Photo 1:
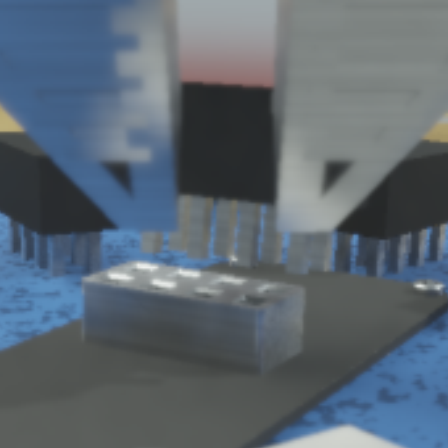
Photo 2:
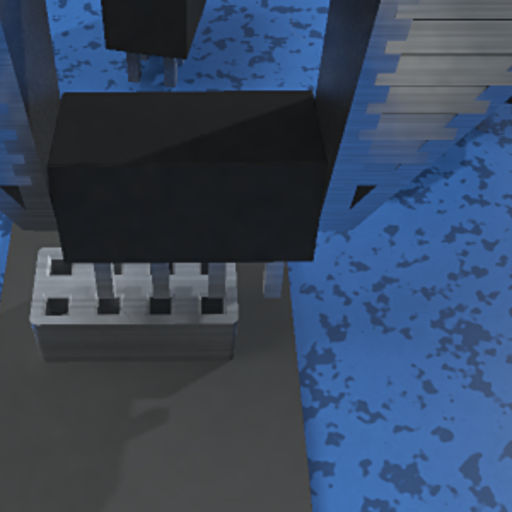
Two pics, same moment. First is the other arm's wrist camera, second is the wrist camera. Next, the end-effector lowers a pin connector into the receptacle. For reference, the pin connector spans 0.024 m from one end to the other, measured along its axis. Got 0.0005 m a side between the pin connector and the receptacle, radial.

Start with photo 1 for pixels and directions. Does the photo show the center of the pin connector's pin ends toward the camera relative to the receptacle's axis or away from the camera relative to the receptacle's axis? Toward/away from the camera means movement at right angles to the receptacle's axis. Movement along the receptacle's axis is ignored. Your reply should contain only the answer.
Toward
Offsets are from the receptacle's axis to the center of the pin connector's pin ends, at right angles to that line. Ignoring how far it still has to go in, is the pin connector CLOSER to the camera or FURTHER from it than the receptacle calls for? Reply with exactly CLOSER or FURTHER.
CLOSER
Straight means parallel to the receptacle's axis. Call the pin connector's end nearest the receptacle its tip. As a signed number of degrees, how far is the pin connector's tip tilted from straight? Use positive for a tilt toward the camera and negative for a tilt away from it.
+7.4°
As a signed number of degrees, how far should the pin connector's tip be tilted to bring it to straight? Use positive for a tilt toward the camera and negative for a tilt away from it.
-7.4°
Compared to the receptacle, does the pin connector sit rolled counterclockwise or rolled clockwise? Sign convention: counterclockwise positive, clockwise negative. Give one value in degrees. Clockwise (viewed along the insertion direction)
-0.4
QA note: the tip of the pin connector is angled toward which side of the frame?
Left
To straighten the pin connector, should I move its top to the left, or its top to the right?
Top to the left
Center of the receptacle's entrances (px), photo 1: (193, 283)
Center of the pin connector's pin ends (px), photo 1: (234, 260)
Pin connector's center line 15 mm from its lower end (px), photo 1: (243, 155)
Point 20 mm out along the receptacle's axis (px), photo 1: (195, 149)
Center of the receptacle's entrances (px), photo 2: (135, 284)
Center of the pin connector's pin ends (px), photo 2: (189, 274)
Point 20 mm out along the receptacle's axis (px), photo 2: (126, 185)
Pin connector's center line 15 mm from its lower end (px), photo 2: (188, 188)
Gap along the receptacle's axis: 5.1 mm
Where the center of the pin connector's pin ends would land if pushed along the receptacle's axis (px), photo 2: (189, 296)
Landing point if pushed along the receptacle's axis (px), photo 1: (233, 294)
